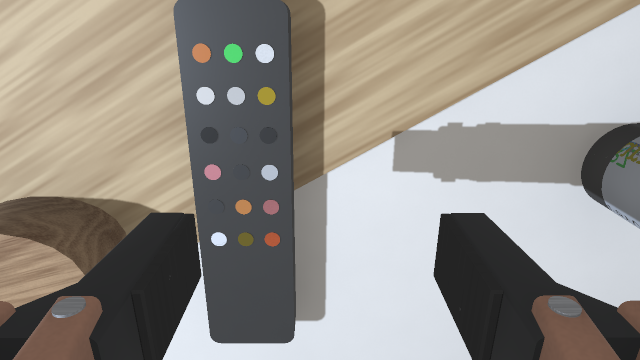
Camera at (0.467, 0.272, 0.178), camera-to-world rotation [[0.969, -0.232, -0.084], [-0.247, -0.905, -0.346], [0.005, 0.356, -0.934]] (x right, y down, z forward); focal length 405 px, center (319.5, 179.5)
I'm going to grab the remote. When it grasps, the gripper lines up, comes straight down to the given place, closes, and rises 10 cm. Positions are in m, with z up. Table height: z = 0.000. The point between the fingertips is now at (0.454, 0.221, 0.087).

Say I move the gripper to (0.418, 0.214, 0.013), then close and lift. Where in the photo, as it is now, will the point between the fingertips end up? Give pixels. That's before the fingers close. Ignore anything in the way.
(243, 191)

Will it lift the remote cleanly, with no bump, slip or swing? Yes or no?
Yes

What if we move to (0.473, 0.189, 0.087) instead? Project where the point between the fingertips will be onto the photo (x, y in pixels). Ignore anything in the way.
(410, 327)

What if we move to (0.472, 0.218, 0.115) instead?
(414, 314)

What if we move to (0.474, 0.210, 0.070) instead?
(390, 234)

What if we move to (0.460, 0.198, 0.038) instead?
(348, 226)

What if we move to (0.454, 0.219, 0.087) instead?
(319, 251)

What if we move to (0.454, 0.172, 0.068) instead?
(353, 337)
